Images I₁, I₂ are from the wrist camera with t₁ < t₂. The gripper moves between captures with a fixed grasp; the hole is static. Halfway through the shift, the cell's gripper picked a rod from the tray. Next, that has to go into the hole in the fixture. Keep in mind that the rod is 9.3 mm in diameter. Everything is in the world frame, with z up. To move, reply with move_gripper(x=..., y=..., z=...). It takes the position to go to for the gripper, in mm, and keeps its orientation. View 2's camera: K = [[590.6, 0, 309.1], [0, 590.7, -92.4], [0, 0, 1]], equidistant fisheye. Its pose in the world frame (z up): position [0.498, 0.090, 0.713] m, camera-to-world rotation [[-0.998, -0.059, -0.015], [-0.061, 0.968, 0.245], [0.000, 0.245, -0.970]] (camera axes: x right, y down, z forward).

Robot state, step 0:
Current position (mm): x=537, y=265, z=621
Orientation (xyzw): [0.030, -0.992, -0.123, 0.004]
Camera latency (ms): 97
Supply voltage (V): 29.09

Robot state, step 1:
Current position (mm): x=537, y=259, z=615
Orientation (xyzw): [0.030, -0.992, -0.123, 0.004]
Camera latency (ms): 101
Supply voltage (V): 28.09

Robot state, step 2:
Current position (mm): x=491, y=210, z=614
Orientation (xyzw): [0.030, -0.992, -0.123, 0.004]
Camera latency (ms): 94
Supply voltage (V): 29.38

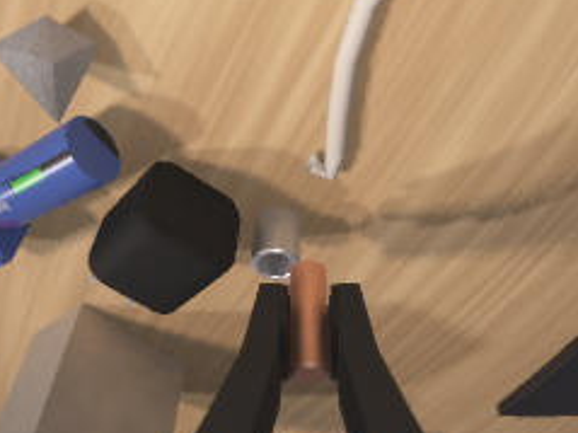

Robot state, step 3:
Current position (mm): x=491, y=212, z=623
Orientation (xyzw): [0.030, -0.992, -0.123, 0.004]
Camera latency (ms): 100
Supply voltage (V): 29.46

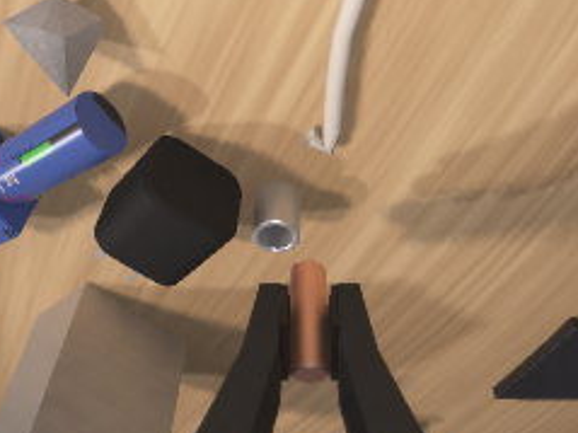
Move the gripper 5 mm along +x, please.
move_gripper(x=496, y=212, z=623)
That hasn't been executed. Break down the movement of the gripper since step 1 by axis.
x=-46, y=-47, z=8
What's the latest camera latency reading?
100 ms
